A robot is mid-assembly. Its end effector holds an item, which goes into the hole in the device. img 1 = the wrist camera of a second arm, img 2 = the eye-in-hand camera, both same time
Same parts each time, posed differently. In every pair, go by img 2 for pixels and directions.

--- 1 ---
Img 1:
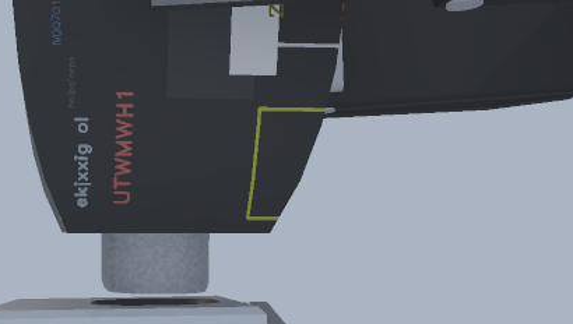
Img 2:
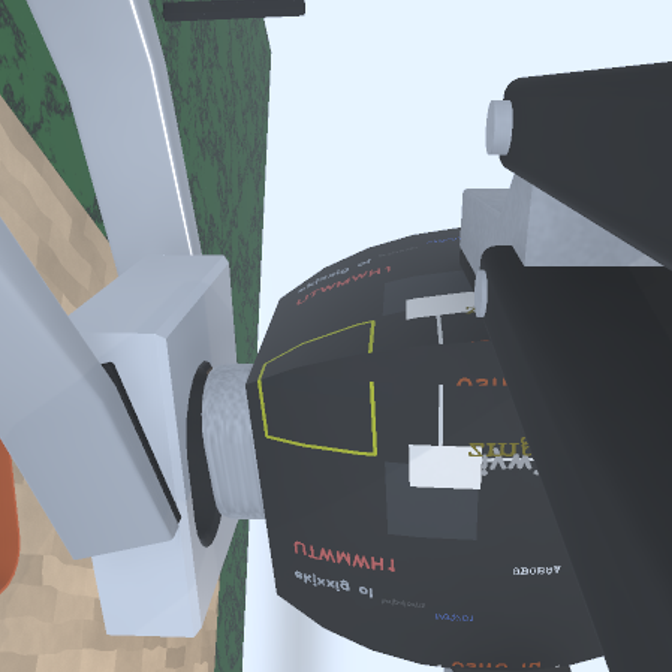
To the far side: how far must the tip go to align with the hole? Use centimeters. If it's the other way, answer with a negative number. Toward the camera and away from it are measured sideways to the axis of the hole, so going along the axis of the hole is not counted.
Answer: 0.09
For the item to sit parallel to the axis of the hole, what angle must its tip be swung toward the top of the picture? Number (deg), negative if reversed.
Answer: 2
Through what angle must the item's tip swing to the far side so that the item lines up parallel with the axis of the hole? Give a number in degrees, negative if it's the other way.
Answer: -2
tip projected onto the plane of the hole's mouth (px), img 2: x=207, y=442
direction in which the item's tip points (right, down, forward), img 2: [-1.00, 0.02, 0.07]

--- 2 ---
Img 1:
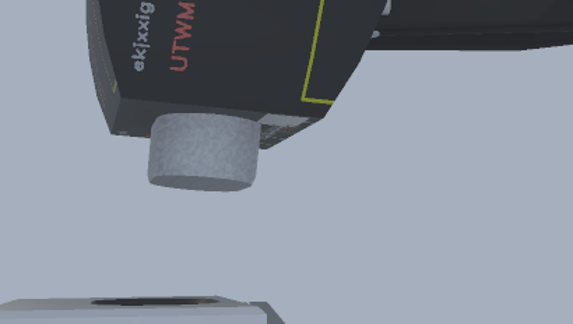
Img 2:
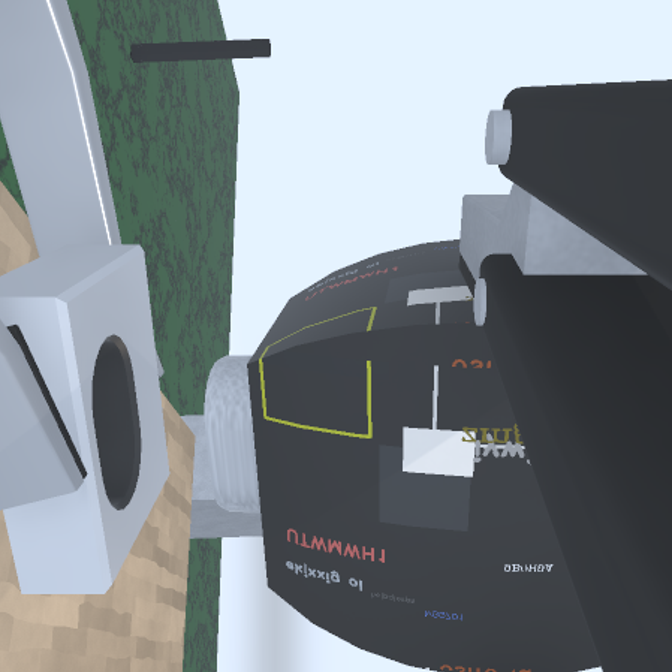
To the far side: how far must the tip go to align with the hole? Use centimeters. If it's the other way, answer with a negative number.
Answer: 0.81
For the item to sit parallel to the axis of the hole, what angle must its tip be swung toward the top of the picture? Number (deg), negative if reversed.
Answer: -2
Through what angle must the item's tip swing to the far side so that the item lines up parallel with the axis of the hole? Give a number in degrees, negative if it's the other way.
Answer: -6
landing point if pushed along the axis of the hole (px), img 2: x=103, y=434
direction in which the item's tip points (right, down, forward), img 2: [-0.99, -0.03, 0.10]

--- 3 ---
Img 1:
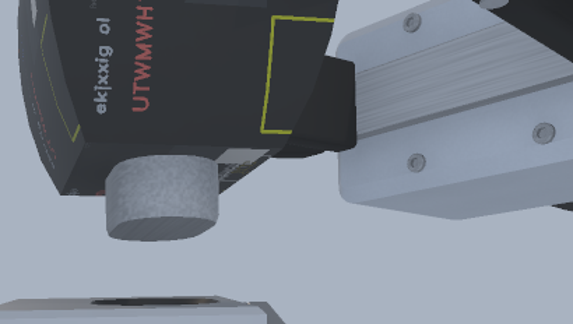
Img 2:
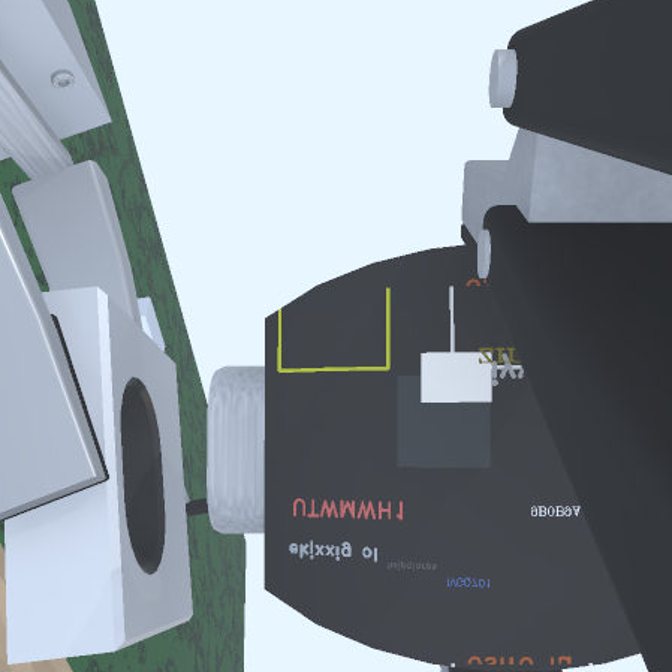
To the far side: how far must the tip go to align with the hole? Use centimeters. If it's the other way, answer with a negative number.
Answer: 0.08
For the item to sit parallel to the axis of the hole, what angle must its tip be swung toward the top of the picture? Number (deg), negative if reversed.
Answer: -7
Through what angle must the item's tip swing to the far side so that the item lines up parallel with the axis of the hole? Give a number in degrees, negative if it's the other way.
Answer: -1
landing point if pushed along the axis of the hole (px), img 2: x=141, y=458
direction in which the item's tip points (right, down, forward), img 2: [-1.00, 0.00, 0.00]
